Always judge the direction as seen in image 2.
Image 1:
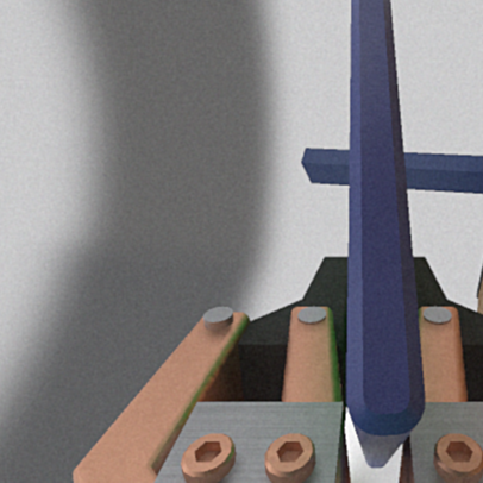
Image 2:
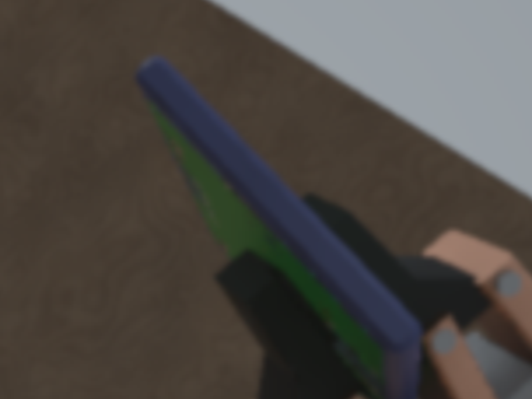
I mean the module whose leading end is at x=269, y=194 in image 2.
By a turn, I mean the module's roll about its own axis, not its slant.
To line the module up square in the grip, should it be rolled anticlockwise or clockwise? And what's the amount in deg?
2 degrees anticlockwise
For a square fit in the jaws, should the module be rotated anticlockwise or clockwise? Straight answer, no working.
anticlockwise
